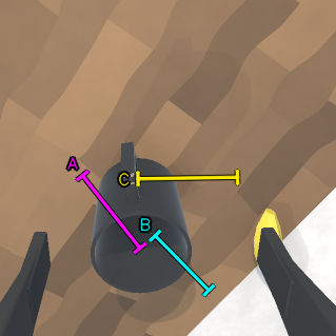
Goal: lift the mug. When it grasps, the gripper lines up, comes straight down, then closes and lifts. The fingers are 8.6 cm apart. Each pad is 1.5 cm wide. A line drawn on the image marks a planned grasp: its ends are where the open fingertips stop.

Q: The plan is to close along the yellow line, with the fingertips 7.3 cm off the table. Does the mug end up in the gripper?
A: No
